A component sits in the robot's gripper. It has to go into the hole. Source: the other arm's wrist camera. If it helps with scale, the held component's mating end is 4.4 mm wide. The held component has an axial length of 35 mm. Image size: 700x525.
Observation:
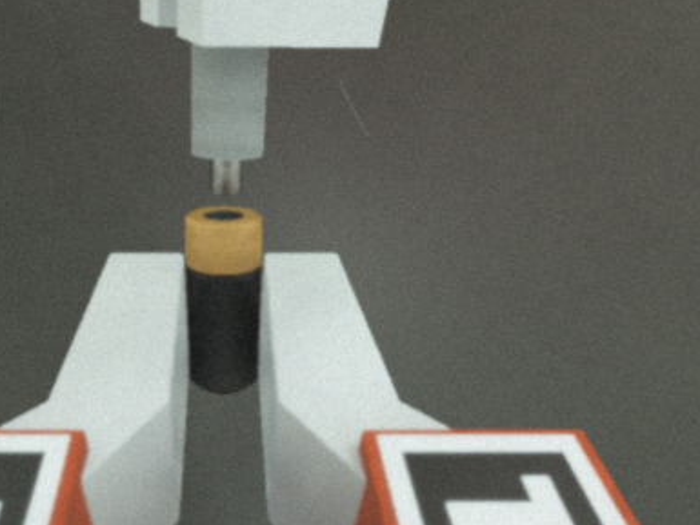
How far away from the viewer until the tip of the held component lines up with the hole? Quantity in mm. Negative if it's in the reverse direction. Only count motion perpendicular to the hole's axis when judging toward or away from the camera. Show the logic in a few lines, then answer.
Leading end at [226, 191], hole at [223, 215]
Gap along the axis ≈ 2.1 mm
Pushed straight in, it lands at [226, 206]
Its miss has a component of 8.7 px away from the viewer
Scale that way ≈ 1.92 px/mm
Offset = 8.7 / 1.92 = 4.5 mm
Answer: -4.5

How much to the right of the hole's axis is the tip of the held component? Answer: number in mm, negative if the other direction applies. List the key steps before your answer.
Leading end at [226, 191], hole at [223, 215]
Gap along the axis ≈ 2.1 mm
Pushed straight in, it lands at [226, 206]
Its miss has a component of 2.5 px to the right
Scale that way ≈ 7.6 px/mm
Offset = 2.5 / 7.6 = 0.3 mm
Answer: 0.3
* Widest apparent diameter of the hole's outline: 38 px
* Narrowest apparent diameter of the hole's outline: 10 px
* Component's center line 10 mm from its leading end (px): [228, 114]
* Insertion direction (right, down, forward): [0.00, 0.94, 0.35]
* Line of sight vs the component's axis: 74°
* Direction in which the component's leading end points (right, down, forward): [-0.02, 0.92, 0.40]
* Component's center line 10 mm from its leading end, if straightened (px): [226, 114]
